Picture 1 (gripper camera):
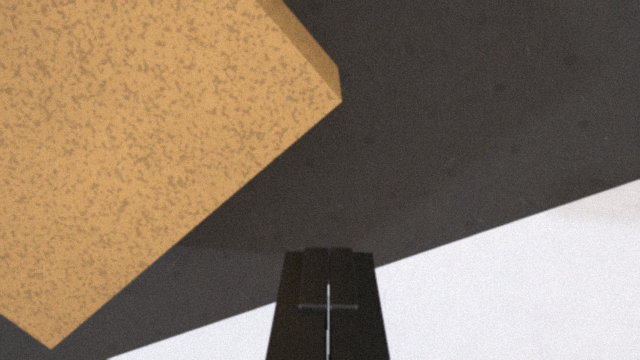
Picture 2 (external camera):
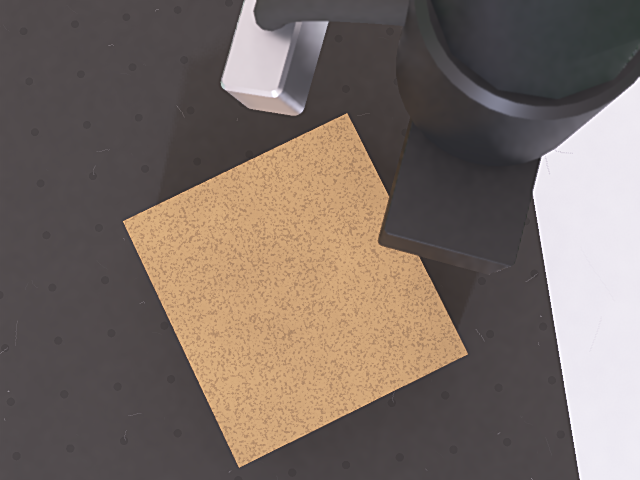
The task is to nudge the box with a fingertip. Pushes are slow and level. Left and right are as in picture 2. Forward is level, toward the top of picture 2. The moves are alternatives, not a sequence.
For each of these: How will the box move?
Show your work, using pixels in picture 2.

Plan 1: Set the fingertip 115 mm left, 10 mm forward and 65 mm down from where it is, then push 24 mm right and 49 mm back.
Center of mass: [296, 290]
Path: [228, 150] to [270, 236]
The line of the push goes through the center of mass.
That leaves almost no lever to turn it.
Answer: It slides along with almost no turn.

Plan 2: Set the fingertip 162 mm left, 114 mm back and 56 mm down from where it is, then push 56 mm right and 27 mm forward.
Center of mass: [296, 290]
Path: [137, 372] to [242, 321]
Looking along the push, its line passes 1 mm right of the center of mass.
That leaves almost no lever to turn it.
Answer: It slides along with almost no turn.
